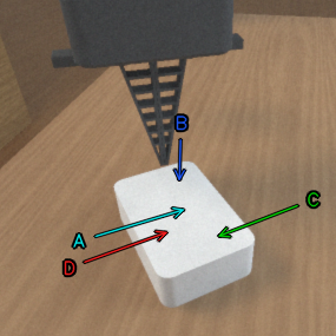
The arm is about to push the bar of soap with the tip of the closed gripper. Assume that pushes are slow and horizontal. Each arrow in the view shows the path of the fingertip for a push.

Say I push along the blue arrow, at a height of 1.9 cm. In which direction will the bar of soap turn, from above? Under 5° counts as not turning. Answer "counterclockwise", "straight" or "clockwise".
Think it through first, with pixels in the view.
The push goes from [180, 139] to [179, 179].
In the view, it goes mostly down.
The center of mass is at [179, 225]. Projected to the push's height, it's at [179, 216].
The push's line passes through the center of mass.
Pushing down, through the center of mass, slides it with almost no turn.
Answer: straight
